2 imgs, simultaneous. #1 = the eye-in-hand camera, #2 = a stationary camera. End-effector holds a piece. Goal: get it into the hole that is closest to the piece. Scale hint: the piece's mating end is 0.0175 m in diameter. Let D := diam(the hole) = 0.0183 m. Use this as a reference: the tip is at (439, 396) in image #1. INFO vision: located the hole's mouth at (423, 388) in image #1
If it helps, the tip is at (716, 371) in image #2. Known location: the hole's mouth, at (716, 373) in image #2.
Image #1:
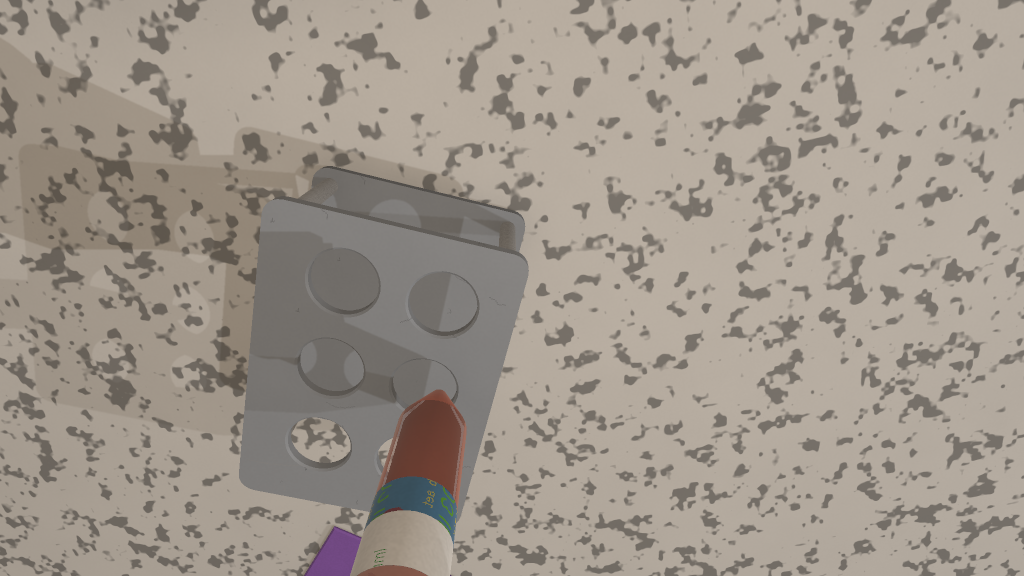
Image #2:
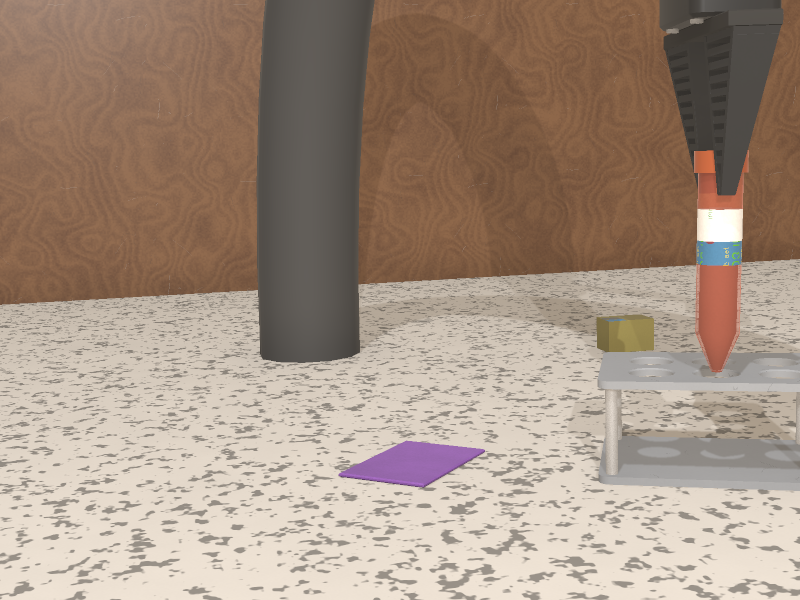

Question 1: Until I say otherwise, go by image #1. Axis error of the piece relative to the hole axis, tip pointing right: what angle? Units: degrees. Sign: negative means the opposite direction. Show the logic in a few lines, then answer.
Tip at (439, 396)
50 mm back along its center line: (410, 531)
If it were straight, that would be at (410, 535)
The difference has a component of 0.9 px left
At about 5.06 px/mm, that's 0.9 / 5.06 = 0.2 mm
Its tail end leans asin(0.2 / 50) = 0° that way
Answer: 0
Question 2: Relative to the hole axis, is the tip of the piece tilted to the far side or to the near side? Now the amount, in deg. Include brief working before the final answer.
Tip at (439, 396)
50 mm back along its center line: (410, 531)
If it were straight, that would be at (410, 535)
The difference has a component of 3.2 px to the near side
At about 3.83 px/mm, that's 3.2 / 3.83 = 0.8 mm
Its tail end leans asin(0.8 / 50) = 1° that way, so its tip points to the far side
Answer: 1° to the far side
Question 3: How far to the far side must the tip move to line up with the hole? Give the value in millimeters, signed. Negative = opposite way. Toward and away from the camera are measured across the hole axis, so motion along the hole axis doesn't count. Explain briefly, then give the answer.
Image #1: tip at (439, 396), hole at (423, 388)
Image #2: tip at (716, 371), hole at (716, 373)
Let g be the gap along the axis, d the offset away from image #1's camera, and s the offset to the right in image #1
s ≈ 4.6 mm
In image #1 it looks 1.0 mm out along the axis: 0.55 g + 0.84 d - 0.02 s = 1.0
In image #2 it looks 0.7 mm out along the axis: 0.98 g - 0.01 d - 0.19 s = 0.7
Solving: g = 1.6 mm, d = 0.2 mm
Answer: -0.2
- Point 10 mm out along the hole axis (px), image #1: (418, 409)
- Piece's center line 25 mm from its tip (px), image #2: (717, 310)
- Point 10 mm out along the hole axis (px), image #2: (716, 349)
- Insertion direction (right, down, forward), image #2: [0.03, 0.99, 0.13]
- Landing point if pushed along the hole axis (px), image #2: (716, 375)
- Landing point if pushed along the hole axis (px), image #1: (439, 392)
